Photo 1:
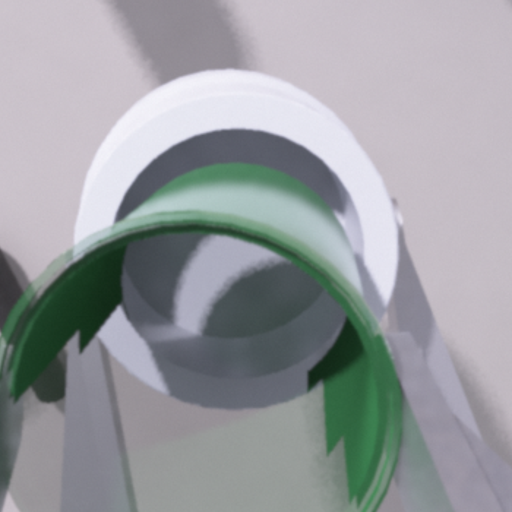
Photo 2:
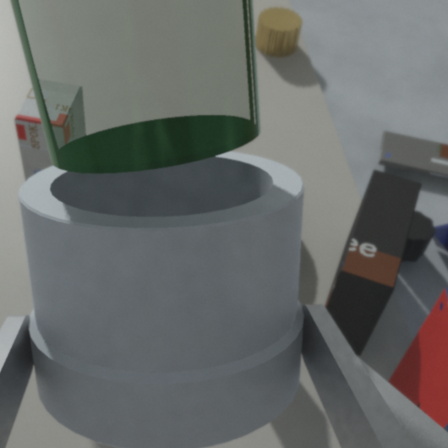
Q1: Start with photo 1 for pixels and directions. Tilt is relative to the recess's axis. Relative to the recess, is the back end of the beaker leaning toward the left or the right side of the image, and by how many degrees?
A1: Toward the left side, 7 degrees

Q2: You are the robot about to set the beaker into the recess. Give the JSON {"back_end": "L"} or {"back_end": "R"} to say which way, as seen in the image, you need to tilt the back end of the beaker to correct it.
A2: {"back_end": "R"}

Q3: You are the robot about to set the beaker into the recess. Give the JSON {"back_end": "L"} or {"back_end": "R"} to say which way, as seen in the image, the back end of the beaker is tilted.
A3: {"back_end": "L"}

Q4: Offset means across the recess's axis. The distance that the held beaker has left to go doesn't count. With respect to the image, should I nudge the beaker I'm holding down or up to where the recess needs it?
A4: up

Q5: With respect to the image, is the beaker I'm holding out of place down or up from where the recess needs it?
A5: down

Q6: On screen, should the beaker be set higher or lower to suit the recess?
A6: higher
